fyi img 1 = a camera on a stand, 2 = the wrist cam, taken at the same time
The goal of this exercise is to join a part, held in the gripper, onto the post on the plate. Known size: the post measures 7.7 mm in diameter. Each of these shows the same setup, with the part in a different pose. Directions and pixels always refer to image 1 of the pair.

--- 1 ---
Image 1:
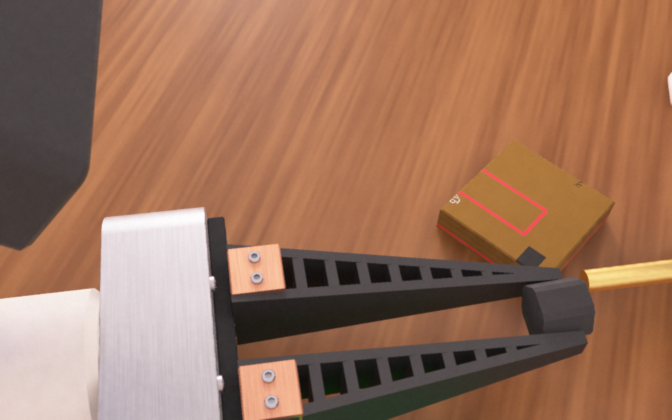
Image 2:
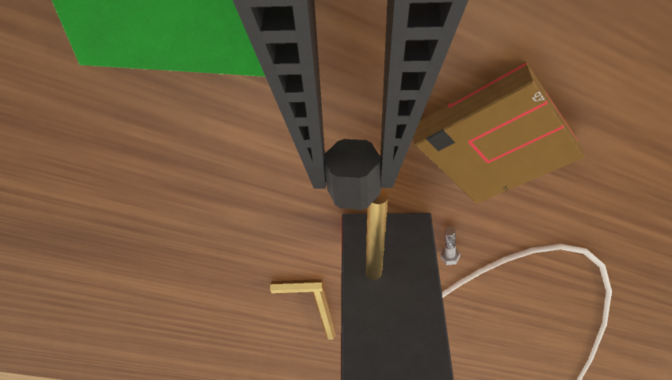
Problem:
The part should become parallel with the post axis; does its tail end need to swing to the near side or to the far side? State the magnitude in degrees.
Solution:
0°
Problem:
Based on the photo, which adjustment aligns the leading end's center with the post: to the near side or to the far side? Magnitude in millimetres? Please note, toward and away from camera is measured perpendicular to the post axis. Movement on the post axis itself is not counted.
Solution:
4.6 mm to the far side
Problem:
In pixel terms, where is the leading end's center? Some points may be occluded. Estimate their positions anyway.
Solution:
(582, 305)
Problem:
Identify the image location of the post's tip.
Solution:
(584, 281)

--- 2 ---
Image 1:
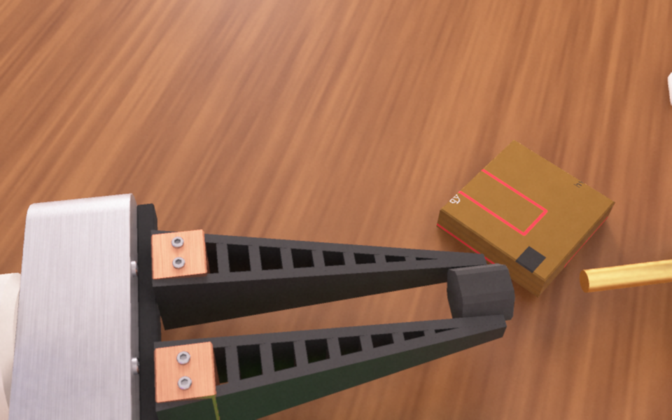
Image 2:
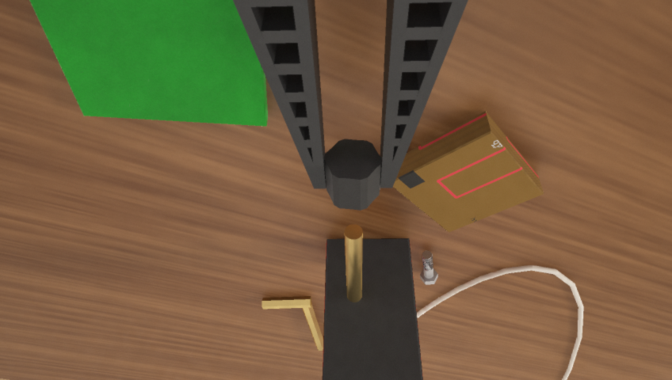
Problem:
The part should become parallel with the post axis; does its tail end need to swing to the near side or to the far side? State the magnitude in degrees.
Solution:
0°
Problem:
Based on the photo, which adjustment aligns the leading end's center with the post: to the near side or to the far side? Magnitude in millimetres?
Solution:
0.0 mm
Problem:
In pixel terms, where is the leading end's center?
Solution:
(505, 291)
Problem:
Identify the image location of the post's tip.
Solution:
(584, 281)

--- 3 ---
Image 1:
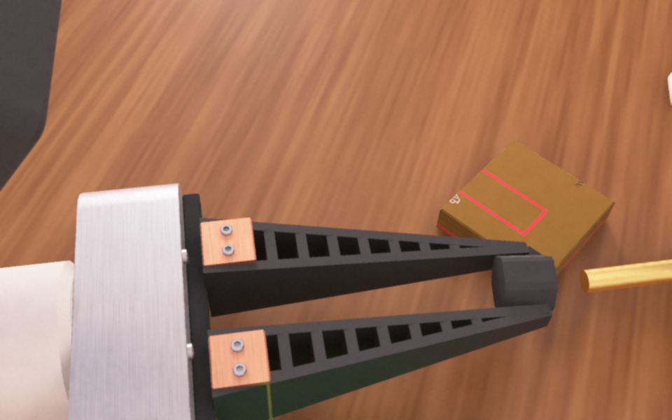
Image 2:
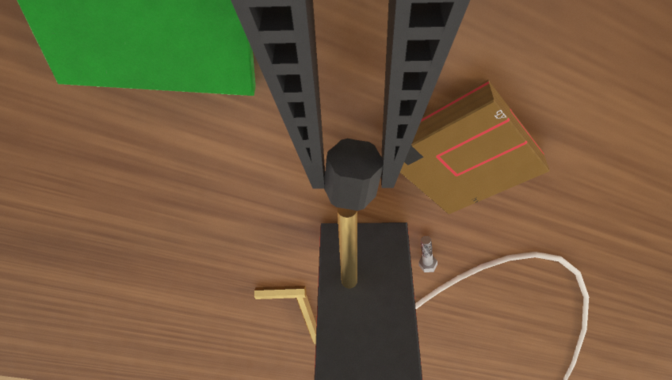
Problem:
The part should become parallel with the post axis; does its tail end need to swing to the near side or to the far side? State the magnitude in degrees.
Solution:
4° to the near side
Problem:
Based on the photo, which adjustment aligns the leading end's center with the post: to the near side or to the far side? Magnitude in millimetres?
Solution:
0.7 mm to the near side
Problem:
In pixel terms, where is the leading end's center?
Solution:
(549, 282)
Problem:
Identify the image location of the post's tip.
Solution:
(584, 281)

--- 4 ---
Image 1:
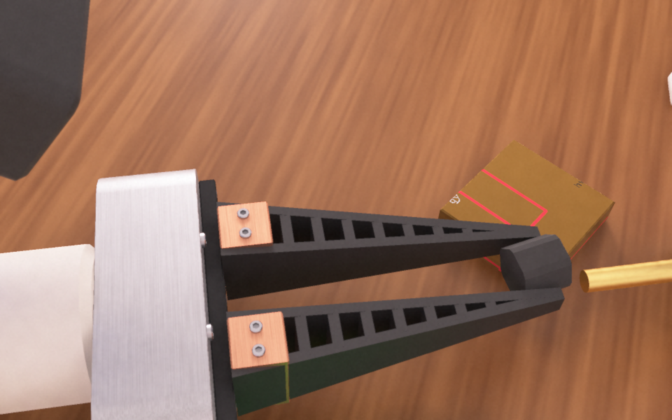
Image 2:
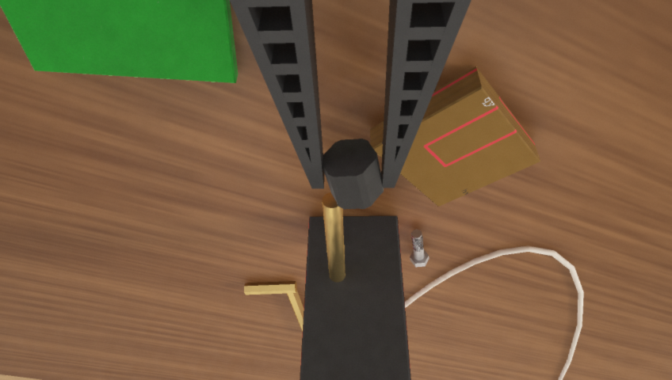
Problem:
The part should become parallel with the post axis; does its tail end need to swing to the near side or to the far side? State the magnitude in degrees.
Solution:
2° to the far side
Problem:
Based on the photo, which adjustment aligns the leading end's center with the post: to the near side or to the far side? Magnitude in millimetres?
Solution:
4.7 mm to the near side
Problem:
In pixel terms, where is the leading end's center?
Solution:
(558, 259)
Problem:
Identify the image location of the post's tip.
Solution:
(584, 281)
